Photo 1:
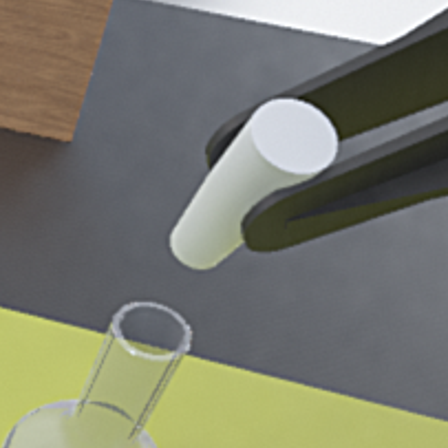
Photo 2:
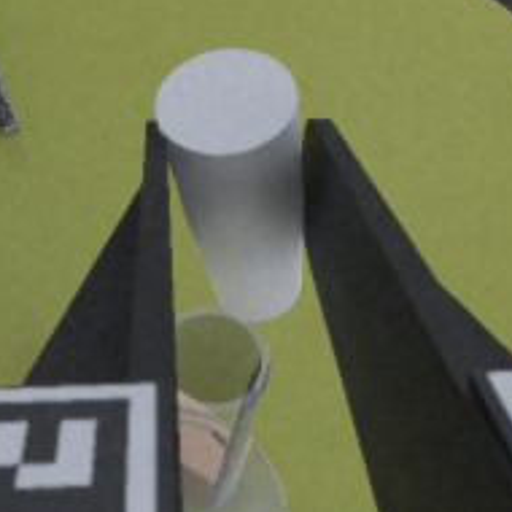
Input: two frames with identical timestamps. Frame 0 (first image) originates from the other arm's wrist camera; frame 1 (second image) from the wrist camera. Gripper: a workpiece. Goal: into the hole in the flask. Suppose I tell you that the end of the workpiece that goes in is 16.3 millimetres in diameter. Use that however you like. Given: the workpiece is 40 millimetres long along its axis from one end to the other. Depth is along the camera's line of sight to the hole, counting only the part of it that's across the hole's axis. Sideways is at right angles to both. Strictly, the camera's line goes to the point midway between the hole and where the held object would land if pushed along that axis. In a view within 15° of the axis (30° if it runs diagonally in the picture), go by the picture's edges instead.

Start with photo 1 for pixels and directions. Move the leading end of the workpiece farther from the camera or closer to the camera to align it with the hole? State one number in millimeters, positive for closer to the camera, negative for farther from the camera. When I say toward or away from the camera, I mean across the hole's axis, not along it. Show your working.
Photo 1: tip at (197, 245), hole at (152, 330)
Photo 2: tip at (258, 283), hole at (212, 357)
Let g be the gap along the axis, d the offset away from photo 1's camera, and s the offset to the right in photo 1
s ≈ 0.4 mm
In photo 1 it looks 21.8 mm out along the axis: 0.71 g + 0.7 d = 21.8
In photo 2 it looks 3.8 mm across the axis (right is positive): 0.91 d - 0.4 s = 3.8
Solving: g = 26.4 mm, d = 4.4 mm
Answer: +4.4
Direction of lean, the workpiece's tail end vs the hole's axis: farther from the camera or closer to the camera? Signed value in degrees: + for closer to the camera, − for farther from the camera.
+11
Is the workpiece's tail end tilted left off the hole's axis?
no
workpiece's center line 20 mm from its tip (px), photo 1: (240, 196)
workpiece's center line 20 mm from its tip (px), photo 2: (243, 202)
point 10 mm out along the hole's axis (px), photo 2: (221, 324)
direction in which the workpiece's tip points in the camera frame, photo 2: [0.10, 0.69, 0.71]
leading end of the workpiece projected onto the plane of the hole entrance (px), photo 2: (231, 374)
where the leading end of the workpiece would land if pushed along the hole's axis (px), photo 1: (159, 319)
